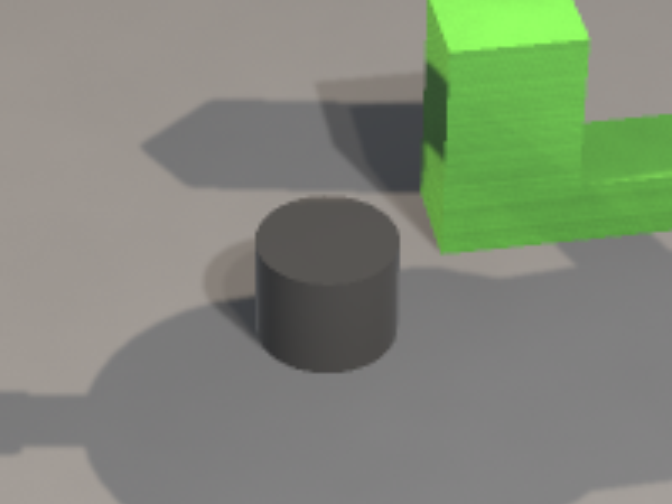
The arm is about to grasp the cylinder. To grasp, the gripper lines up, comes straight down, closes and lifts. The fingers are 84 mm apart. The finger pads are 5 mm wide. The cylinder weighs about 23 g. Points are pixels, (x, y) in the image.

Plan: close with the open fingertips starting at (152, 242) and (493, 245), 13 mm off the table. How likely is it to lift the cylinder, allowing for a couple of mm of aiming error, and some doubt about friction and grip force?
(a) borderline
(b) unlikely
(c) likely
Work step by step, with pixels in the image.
Way in: clear.
The fingers overlap it by 14 mm from their tips.
They only catch its edge, so the first finger pushes it aside.
Answer: b
